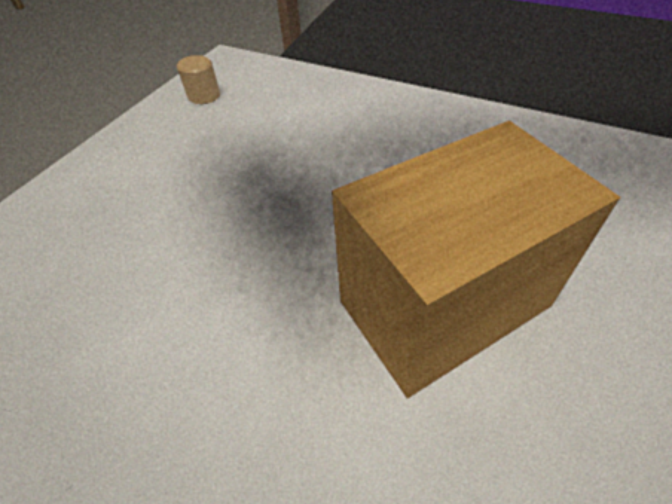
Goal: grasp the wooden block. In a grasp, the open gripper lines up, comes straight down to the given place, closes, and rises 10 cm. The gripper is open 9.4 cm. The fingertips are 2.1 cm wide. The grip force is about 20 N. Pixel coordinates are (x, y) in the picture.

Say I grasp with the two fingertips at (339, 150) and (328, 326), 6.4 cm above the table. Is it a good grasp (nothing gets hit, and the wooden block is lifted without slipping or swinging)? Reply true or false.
false
